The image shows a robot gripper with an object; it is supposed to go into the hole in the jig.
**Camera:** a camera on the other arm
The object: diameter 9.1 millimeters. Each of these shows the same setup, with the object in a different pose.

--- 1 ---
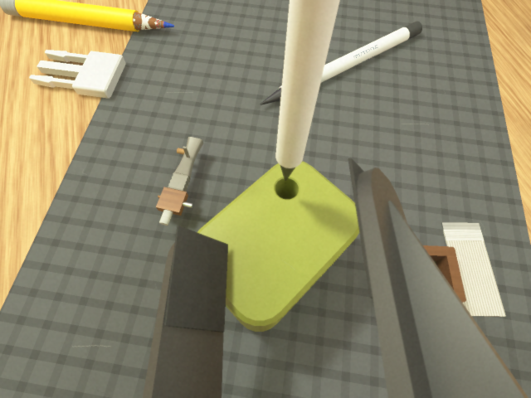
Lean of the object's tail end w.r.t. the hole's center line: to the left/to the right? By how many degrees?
0°
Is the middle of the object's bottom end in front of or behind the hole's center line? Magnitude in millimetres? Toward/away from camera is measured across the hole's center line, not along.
2.3 mm in front

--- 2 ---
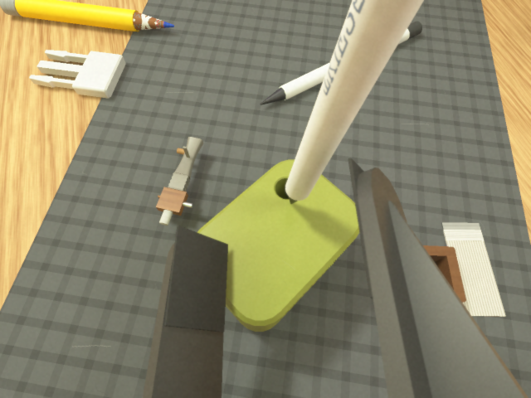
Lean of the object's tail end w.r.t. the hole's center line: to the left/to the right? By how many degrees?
4° right
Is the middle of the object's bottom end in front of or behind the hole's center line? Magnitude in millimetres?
6.5 mm in front

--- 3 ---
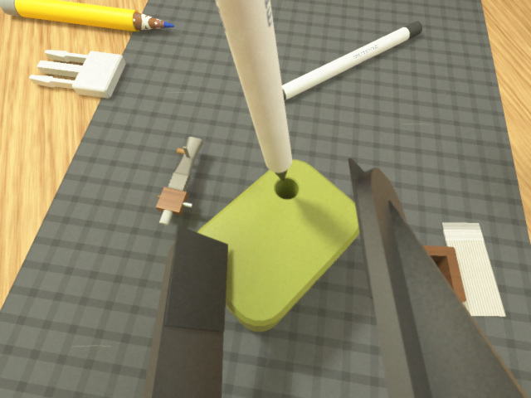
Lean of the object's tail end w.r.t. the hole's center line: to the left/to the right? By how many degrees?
8° left
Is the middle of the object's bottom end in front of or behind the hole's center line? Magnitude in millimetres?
1.6 mm in front

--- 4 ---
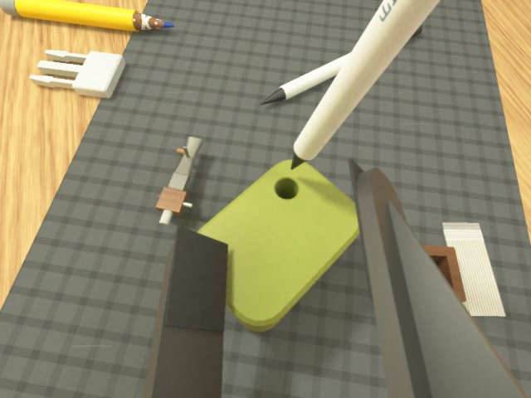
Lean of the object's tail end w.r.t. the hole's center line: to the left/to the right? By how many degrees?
13° right
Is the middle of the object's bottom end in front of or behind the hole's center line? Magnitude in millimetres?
6.6 mm behind

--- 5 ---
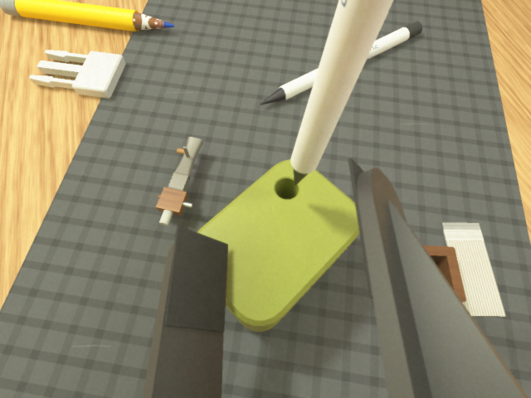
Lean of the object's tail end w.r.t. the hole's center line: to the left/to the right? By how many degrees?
4° right
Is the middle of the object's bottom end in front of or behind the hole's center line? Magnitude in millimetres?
3.3 mm in front
